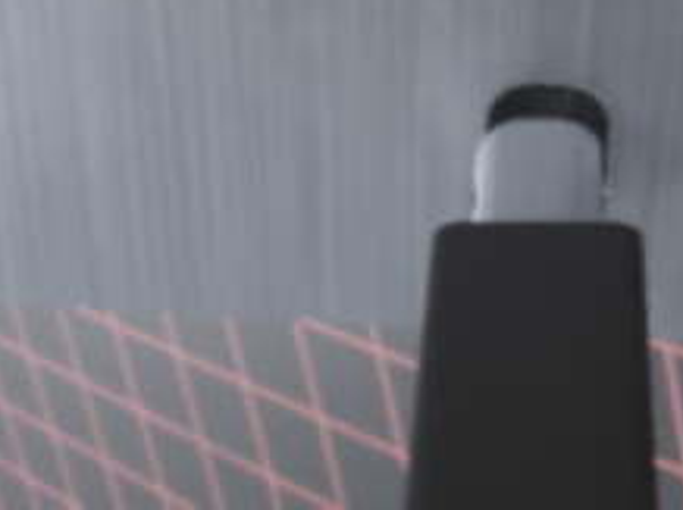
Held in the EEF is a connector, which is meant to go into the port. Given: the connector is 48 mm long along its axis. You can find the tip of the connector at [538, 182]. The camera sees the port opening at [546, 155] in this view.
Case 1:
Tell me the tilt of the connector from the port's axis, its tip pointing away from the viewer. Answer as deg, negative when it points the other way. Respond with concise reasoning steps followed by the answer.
Tip at [538, 182]
10 mm back along its center line: [535, 314]
If it were straight, that would be at [523, 304]
The difference has a component of 10.1 px away from the viewer
At about 13.43 px/mm, that's 10.1 / 13.43 = 0.8 mm
Its rear end leans asin(0.8 / 10) = 5° that way, so its tip points toward the viewer
=> -5
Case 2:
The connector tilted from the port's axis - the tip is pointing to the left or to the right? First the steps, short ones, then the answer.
Tip at [538, 182]
10 mm back along its center line: [535, 314]
If it were straight, that would be at [523, 304]
The difference has a component of 12.9 px to the right
At about 17.91 px/mm, that's 12.9 / 17.91 = 0.7 mm
Its rear end leans asin(0.7 / 10) = 4° that way, so its tip points to the left
=> Left
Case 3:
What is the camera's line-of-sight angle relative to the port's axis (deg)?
40
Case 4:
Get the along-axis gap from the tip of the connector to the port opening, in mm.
1.8
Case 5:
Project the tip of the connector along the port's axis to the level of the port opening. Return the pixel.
[541, 163]
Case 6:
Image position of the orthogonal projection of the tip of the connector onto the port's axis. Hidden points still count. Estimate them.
[544, 174]
